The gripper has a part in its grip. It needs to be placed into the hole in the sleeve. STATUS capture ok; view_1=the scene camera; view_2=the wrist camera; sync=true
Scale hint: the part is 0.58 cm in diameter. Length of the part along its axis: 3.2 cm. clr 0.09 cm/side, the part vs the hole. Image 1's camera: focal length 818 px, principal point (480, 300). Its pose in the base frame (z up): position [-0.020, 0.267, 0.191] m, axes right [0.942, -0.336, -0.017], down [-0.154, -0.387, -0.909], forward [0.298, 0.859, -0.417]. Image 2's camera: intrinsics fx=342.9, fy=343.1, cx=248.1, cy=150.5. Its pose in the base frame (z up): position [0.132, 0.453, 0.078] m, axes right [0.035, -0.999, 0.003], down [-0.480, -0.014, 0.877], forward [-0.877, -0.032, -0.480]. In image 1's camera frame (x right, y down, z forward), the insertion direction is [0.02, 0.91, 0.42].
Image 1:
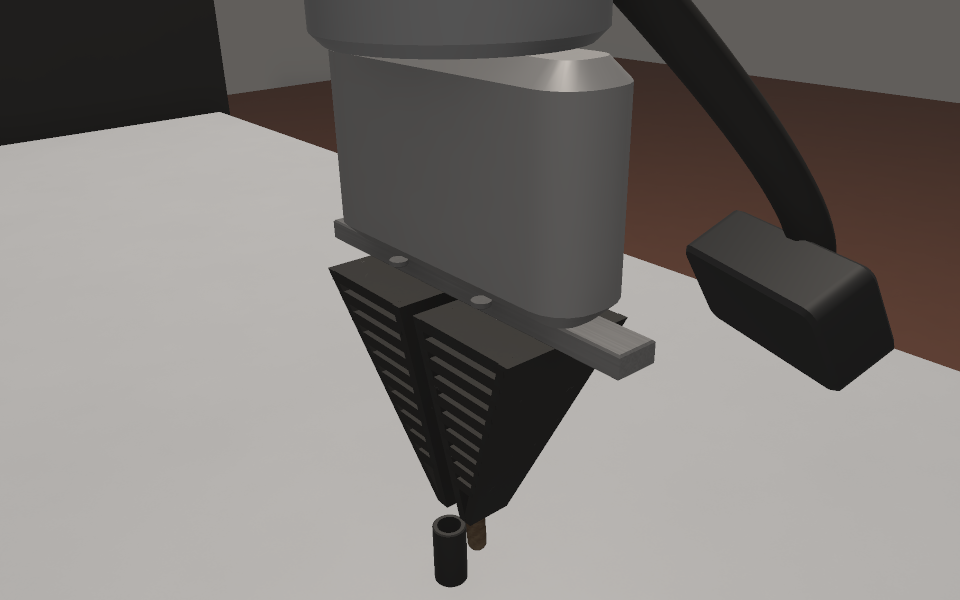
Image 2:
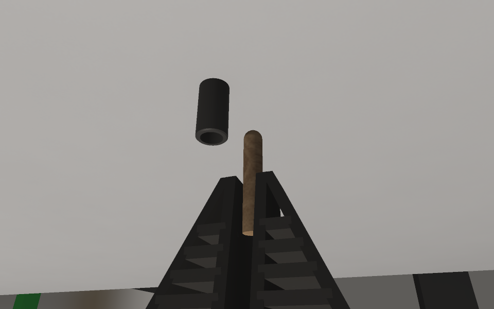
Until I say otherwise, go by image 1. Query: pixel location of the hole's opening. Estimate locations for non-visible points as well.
(449, 524)
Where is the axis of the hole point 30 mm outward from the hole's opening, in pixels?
(445, 444)
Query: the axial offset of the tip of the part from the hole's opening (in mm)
0 mm
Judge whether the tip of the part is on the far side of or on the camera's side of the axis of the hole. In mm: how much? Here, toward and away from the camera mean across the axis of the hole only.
Camera's side, 11 mm
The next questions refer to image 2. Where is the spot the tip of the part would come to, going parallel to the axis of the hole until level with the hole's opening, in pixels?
(253, 130)
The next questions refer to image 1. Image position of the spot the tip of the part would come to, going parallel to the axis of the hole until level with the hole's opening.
(477, 548)
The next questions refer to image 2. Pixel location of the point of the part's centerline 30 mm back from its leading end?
(252, 226)
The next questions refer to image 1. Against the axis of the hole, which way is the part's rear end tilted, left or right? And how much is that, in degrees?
Left, 2 degrees
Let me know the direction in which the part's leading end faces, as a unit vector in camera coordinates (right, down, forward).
[0.06, 0.90, 0.42]
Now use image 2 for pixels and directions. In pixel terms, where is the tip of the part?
(253, 131)
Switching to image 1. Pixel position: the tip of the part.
(477, 547)
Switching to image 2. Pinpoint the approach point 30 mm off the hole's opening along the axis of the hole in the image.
(206, 229)
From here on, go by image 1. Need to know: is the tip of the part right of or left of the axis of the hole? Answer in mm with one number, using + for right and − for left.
8
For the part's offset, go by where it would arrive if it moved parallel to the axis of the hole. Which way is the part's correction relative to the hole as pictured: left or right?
Left
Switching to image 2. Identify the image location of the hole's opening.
(211, 138)
